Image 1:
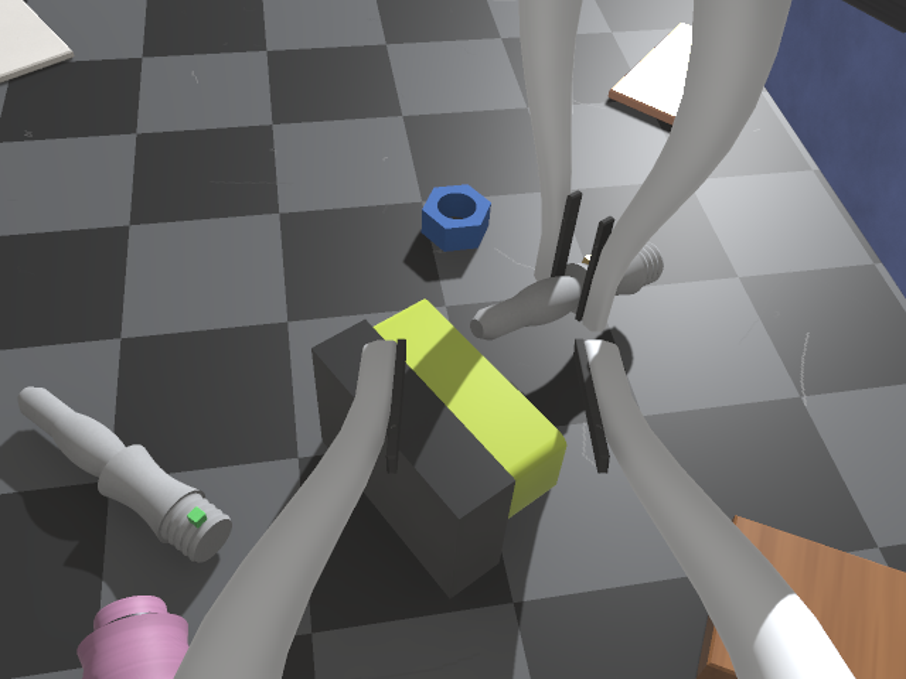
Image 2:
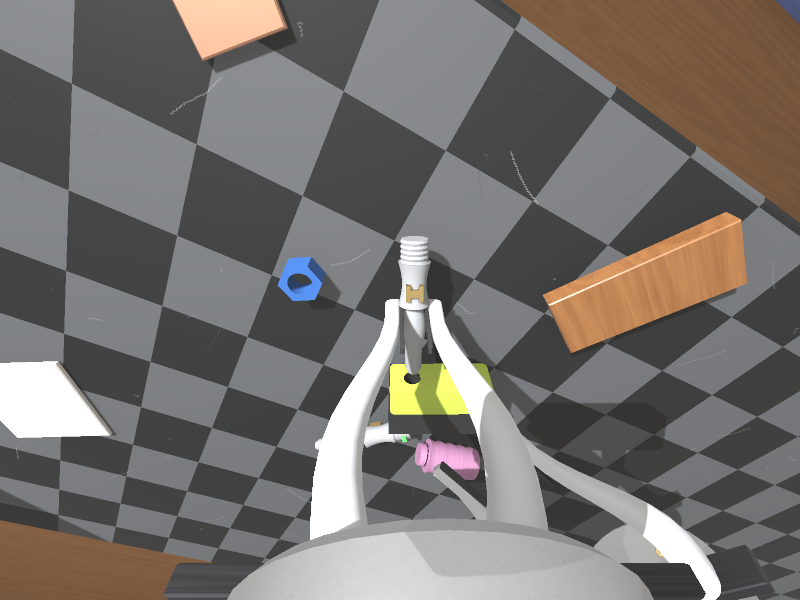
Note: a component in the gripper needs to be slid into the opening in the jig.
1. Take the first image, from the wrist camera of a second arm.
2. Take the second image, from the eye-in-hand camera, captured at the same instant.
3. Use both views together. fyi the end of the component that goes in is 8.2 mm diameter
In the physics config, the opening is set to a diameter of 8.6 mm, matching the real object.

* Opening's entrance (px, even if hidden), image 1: (450, 352)
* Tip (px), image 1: (476, 328)
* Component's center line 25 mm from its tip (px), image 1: (546, 301)
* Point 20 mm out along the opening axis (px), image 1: (511, 316)
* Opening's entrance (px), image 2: (412, 377)
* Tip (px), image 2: (413, 371)
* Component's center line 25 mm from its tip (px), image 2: (413, 326)
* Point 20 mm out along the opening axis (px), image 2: (412, 349)
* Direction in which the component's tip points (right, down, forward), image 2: [0.00, 0.93, 0.36]
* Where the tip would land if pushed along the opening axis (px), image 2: (412, 383)
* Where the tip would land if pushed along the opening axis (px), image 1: (451, 343)
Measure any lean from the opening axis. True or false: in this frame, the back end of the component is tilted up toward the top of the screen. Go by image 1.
False
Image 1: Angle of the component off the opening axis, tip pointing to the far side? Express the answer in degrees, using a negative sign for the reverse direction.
-11
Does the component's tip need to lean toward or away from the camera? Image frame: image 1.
It needs to lean away from the camera.
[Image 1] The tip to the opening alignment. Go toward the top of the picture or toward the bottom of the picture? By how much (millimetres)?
2 mm down
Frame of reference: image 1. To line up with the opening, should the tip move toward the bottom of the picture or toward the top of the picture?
Down
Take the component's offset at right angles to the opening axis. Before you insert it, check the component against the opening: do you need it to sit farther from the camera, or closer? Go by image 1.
Farther
